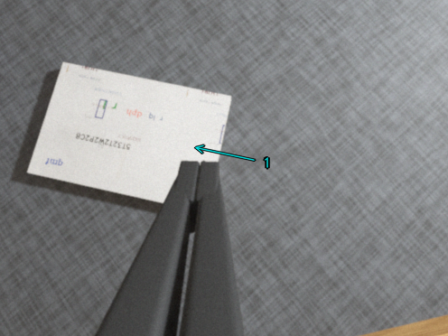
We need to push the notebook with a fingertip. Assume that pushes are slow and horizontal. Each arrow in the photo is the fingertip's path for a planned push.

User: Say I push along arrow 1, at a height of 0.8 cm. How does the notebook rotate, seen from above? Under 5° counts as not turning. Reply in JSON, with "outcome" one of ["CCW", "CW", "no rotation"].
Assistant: {"outcome": "no rotation"}
